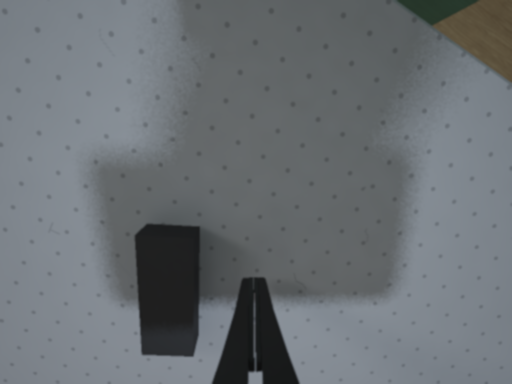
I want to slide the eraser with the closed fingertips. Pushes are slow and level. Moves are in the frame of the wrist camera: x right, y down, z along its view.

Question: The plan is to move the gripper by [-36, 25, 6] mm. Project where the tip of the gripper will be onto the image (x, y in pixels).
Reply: [178, 330]

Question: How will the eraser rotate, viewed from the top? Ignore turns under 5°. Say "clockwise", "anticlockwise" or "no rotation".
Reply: clockwise

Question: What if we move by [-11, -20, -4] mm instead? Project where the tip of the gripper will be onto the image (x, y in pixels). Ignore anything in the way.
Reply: [227, 238]

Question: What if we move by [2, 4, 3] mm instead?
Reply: [257, 288]

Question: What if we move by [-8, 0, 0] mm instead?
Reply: [236, 281]
